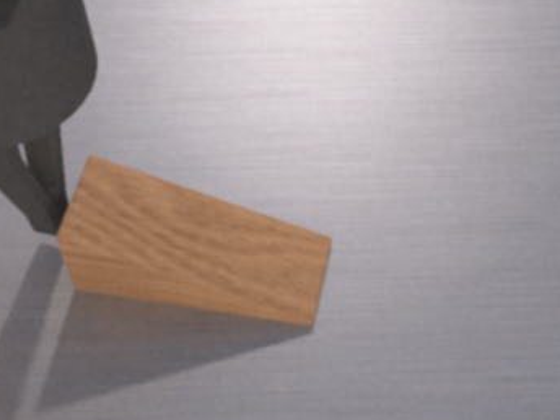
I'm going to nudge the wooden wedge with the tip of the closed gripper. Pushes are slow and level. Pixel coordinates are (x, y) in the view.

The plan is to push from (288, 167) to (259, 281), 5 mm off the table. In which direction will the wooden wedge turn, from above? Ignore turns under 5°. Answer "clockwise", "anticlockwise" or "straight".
clockwise
